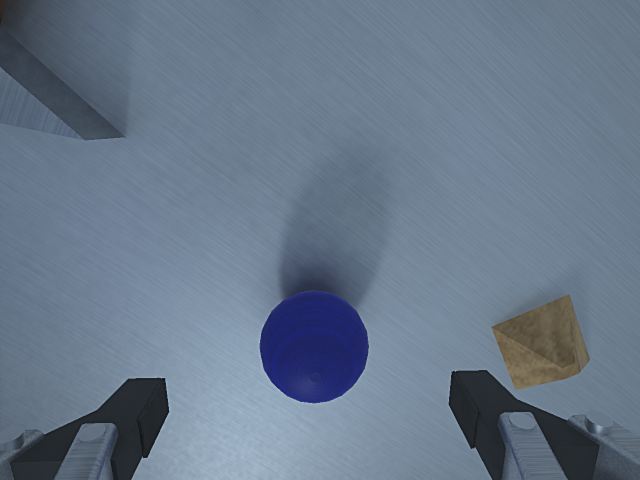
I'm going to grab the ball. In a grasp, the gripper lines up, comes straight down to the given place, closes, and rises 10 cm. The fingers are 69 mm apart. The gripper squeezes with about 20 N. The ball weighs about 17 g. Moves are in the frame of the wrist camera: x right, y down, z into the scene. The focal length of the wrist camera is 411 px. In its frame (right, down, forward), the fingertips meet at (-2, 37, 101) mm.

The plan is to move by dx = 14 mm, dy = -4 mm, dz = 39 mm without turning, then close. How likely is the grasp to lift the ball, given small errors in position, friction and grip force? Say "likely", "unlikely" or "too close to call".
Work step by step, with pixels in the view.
Open fingertips: (252, 337) and (455, 333)
Their height above the table: 22 mm
Way in: clear.
The fingers overlap it by 15 mm from their tips.
Width at the pads: 36 mm
Once gripped, the pads press on it about 15° from head-on.
Weight: about 17 g
Center of mass: (314, 344), 5 mm horizontally from the middle of where it's gripped
The pads can hold that.
Answer: likely

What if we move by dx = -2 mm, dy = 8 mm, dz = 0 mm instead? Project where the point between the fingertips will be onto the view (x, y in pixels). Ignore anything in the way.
(303, 422)

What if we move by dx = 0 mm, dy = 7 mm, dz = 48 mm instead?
(313, 363)

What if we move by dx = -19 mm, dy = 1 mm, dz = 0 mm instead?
(233, 393)

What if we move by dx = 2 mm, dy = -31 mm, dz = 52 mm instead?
(318, 255)

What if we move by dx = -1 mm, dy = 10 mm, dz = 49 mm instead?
(309, 367)

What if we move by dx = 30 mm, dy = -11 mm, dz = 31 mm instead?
(405, 322)

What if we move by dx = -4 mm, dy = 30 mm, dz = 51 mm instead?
(301, 421)
